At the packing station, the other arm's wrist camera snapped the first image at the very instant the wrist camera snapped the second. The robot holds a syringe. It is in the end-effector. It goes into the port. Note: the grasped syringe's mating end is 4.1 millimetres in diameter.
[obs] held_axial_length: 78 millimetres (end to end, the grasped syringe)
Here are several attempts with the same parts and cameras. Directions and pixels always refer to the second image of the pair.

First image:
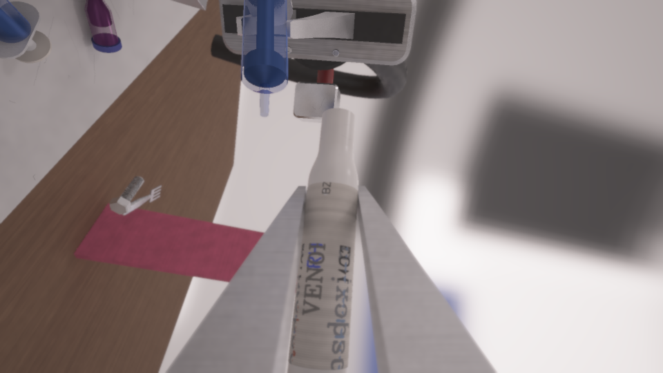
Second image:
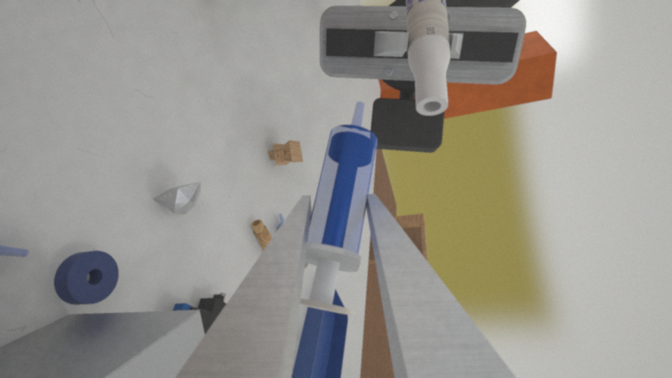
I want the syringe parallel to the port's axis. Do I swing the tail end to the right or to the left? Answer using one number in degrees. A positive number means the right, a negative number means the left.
8
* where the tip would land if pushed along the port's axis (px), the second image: (360, 103)

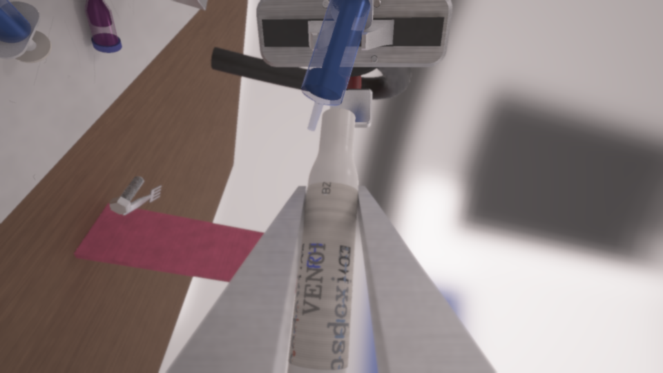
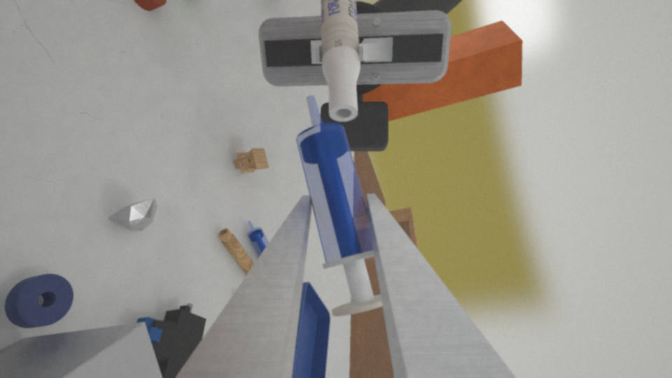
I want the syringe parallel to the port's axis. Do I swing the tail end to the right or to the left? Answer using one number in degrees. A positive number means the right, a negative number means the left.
-13
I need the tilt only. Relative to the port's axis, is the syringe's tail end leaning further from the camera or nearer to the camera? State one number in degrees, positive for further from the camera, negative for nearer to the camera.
8
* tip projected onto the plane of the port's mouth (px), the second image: (310, 91)

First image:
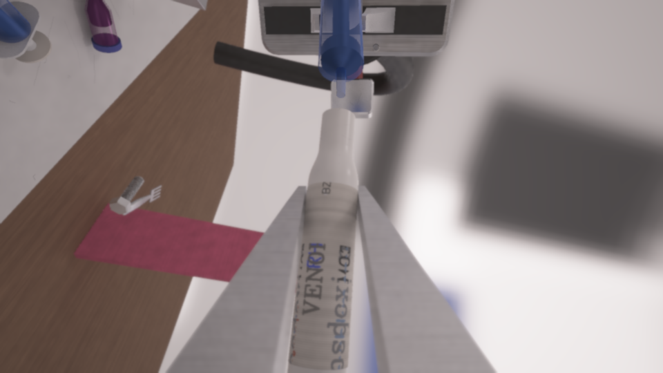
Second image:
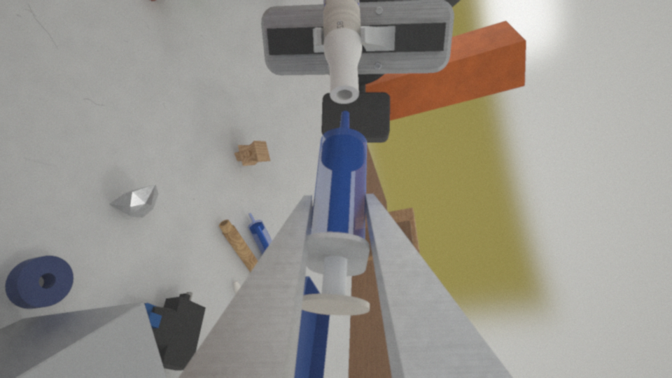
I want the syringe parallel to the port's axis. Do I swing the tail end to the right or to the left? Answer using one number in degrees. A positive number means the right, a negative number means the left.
4
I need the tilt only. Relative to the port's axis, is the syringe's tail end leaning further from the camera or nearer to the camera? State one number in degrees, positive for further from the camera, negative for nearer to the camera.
-9
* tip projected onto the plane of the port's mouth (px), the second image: (344, 95)

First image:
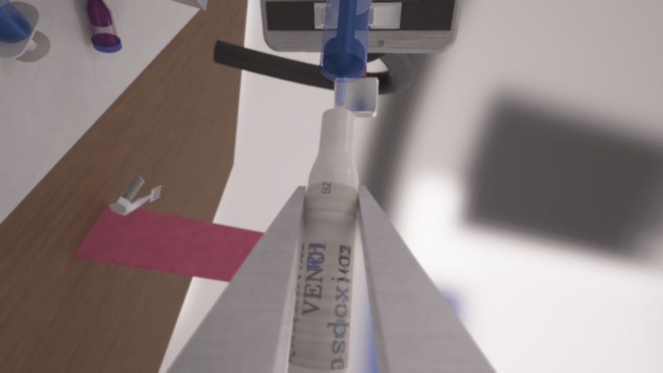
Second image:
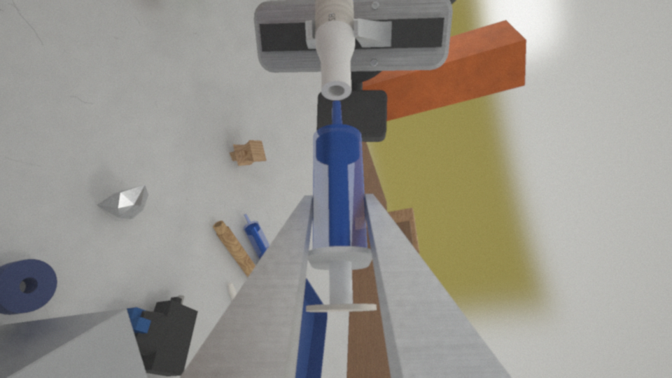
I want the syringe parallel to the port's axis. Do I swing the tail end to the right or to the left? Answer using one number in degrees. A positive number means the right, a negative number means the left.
0
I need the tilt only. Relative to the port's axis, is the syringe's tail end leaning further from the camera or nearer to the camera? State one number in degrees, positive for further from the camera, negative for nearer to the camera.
0
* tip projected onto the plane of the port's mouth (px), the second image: (336, 90)

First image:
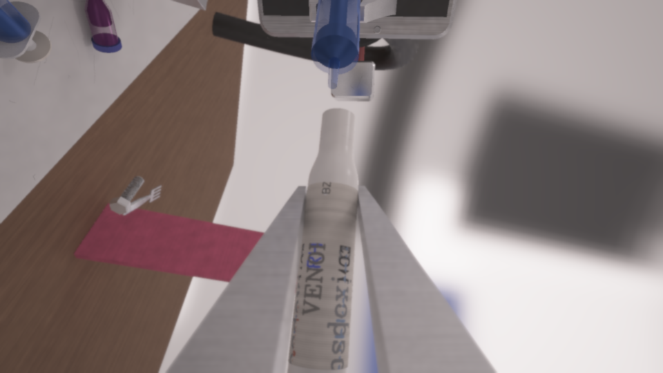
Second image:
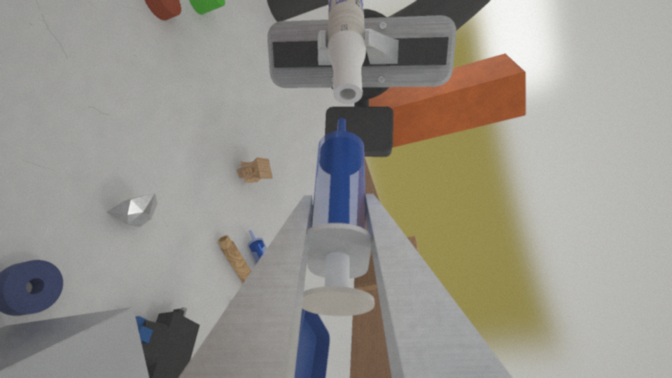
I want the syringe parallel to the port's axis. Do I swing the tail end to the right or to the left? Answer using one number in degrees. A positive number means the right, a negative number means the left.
2
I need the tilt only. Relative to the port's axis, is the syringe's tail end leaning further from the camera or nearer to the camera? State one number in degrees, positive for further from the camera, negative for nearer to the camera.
-10
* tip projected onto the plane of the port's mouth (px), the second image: (341, 103)

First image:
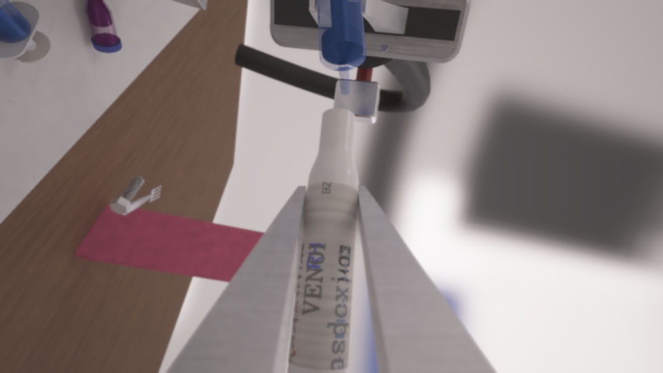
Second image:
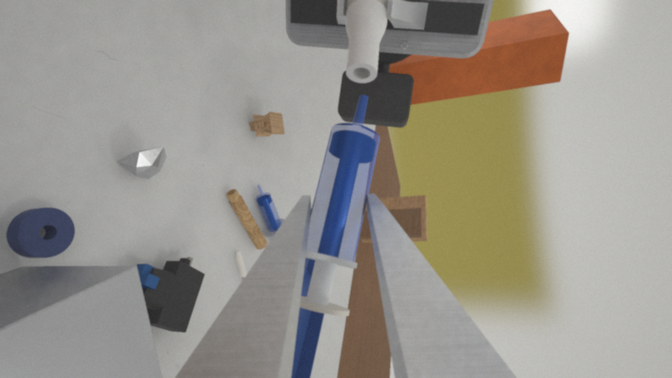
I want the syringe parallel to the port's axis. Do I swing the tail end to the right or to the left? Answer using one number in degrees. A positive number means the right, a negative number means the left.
7
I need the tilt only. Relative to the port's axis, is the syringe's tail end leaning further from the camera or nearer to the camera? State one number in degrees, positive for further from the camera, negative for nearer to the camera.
4
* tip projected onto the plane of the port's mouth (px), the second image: (366, 72)
